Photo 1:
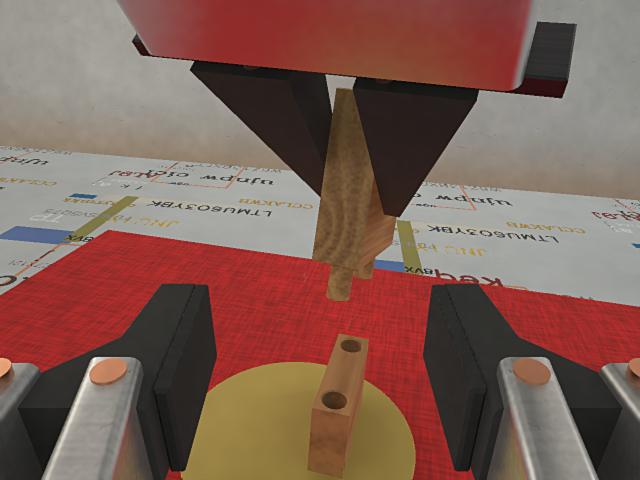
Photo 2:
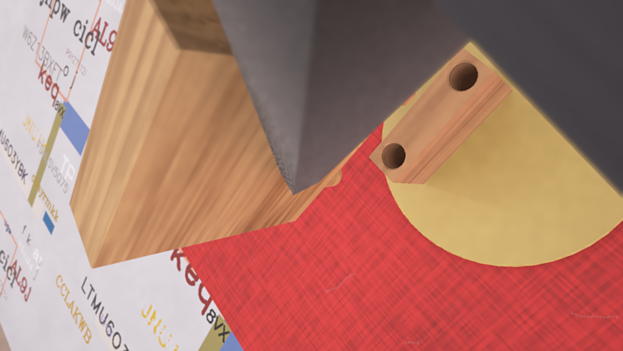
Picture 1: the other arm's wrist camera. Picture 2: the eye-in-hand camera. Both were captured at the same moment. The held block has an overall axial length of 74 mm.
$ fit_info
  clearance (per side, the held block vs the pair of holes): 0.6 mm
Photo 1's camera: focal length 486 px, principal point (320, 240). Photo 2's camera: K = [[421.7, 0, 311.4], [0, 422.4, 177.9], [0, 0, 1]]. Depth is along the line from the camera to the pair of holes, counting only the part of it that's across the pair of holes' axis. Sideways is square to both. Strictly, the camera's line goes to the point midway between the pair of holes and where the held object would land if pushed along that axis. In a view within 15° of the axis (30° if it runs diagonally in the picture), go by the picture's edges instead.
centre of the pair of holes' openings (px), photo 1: (343, 369)
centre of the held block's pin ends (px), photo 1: (351, 286)
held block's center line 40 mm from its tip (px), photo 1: (366, 189)
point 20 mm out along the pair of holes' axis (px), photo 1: (347, 329)
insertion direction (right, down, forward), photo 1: [-0.06, 0.92, 0.40]
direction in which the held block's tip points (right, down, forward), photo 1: [-0.14, 0.97, 0.20]
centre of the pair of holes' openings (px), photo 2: (425, 117)
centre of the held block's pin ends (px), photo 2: (365, 134)
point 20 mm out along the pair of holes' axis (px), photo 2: (403, 108)
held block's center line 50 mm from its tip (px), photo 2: (223, 141)
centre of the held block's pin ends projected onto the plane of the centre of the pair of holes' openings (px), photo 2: (408, 145)
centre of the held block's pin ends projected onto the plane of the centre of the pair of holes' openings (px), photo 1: (344, 353)
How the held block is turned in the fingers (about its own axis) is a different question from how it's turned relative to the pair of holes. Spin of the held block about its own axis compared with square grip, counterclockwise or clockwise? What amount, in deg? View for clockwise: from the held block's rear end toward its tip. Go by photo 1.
0°
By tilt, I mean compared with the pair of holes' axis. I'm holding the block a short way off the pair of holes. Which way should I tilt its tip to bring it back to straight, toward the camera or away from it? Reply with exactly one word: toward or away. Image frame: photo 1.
away
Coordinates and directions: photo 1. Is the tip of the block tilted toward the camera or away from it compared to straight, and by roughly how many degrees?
Toward the camera, 12°
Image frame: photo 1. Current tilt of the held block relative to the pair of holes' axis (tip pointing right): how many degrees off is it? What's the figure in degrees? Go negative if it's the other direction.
-3
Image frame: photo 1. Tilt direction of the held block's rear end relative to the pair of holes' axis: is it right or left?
right
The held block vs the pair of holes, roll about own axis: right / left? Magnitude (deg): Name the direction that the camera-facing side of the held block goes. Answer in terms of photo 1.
left, 7°
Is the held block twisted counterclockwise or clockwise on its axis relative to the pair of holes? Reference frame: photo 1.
clockwise
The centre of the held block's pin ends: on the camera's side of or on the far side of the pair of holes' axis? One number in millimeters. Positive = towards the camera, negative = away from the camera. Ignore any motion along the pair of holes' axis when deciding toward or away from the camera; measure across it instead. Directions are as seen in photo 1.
-11.3
